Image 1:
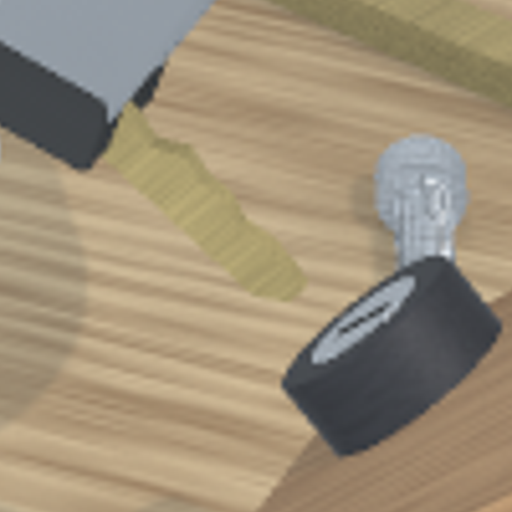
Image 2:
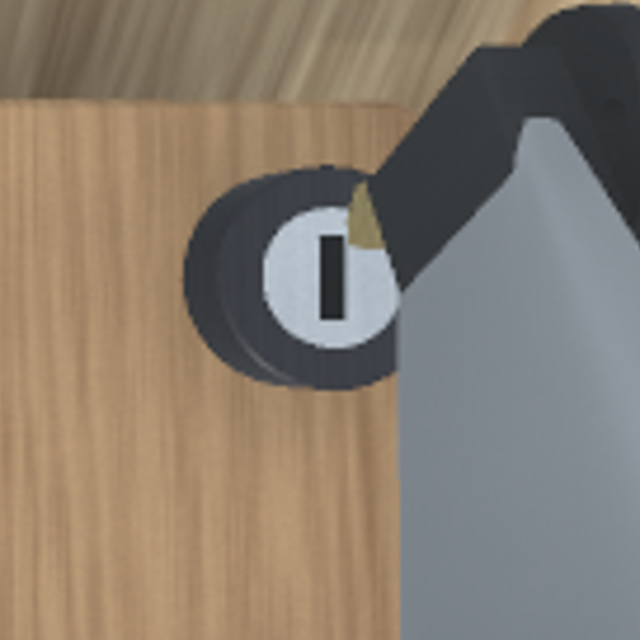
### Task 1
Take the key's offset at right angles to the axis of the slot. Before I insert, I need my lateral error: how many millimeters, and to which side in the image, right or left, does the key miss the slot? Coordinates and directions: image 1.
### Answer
3.4 mm, left
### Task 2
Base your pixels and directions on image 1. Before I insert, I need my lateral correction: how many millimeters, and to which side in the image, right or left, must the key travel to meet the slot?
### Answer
3.4 mm, right
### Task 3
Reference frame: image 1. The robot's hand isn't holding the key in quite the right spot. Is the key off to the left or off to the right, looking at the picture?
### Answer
It's off to the left.
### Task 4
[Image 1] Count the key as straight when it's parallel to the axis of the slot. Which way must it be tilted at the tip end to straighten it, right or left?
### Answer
left
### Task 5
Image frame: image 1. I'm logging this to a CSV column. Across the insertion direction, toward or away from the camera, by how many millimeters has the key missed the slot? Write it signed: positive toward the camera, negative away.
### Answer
-2.5
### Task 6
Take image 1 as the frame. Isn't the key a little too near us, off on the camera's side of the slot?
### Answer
No
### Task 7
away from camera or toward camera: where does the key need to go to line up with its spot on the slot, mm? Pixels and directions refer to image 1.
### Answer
toward camera, 2.5 mm
